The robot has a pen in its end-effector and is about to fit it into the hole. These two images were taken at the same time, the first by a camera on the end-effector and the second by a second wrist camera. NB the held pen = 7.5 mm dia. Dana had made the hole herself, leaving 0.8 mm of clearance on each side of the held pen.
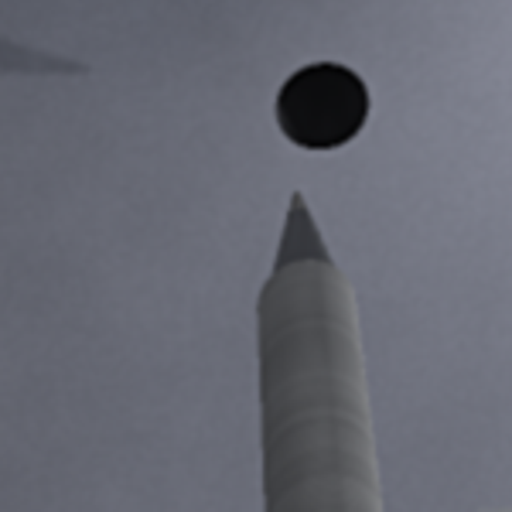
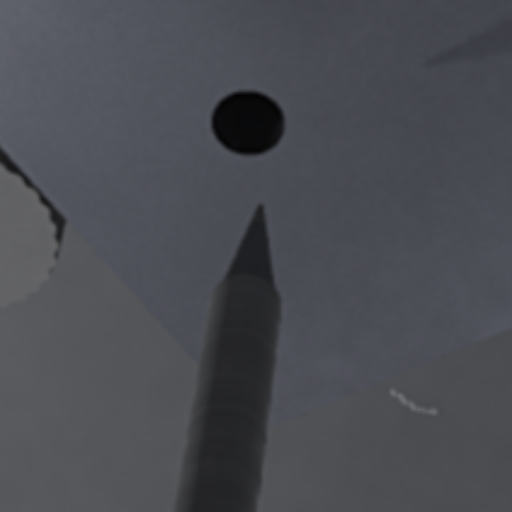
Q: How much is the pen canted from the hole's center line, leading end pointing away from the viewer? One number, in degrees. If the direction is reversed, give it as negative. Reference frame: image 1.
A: -2

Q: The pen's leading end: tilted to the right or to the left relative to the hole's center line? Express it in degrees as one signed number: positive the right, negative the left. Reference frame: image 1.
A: 1
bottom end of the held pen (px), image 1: (296, 195)
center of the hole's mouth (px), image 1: (322, 106)
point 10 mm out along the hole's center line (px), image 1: (330, 149)
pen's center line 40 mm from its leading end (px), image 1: (321, 486)
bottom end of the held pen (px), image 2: (260, 206)
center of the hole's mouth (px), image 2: (248, 123)
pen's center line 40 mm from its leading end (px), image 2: (223, 456)
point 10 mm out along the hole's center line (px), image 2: (241, 173)
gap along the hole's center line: 18.9 mm
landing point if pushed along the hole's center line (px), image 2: (271, 109)
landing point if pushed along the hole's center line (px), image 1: (285, 108)

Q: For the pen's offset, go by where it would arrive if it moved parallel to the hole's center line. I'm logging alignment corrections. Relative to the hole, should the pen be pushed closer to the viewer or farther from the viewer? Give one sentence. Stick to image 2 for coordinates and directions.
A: It should be pushed farther from the viewer.

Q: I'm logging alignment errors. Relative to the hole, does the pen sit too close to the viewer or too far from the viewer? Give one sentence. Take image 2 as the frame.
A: It sits too close to the viewer.
